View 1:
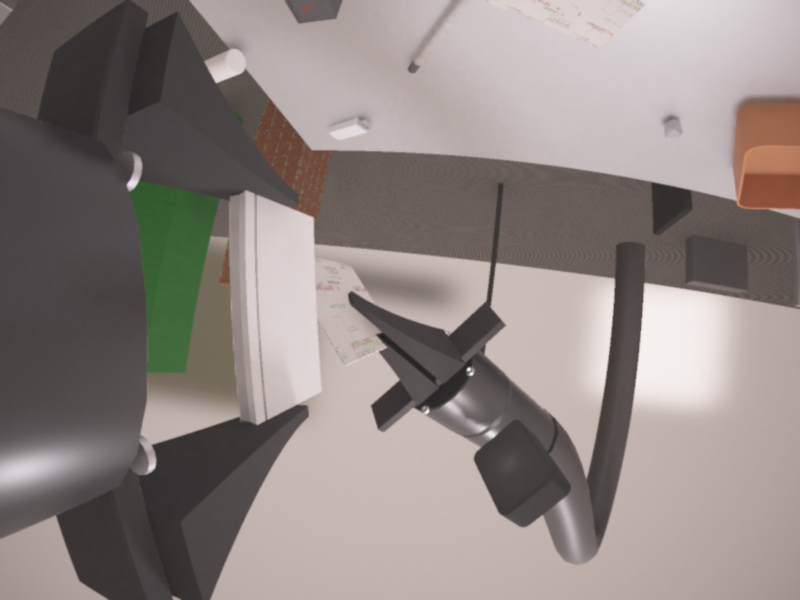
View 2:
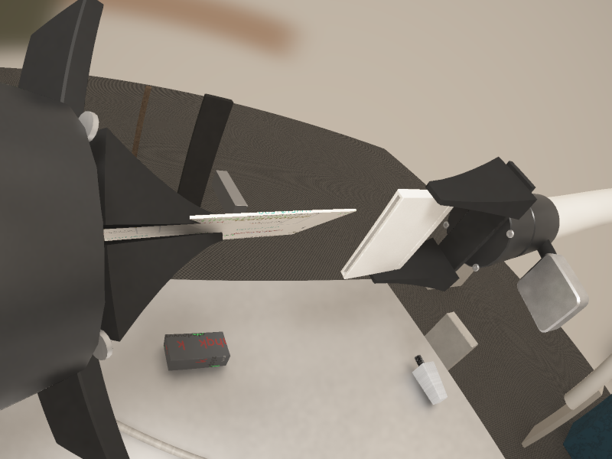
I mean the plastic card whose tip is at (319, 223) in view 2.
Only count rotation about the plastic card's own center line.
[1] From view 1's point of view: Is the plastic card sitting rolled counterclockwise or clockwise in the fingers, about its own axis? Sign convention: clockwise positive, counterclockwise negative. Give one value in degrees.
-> 9
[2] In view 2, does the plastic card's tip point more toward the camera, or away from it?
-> Away
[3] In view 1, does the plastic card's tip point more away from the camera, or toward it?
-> Toward
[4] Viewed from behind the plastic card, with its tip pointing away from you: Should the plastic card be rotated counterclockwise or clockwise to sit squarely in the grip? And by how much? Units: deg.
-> Clockwise, 9°
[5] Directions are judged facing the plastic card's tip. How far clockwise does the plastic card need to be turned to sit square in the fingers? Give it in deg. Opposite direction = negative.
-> -9
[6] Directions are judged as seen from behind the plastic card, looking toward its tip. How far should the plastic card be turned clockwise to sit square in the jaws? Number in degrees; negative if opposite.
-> 9
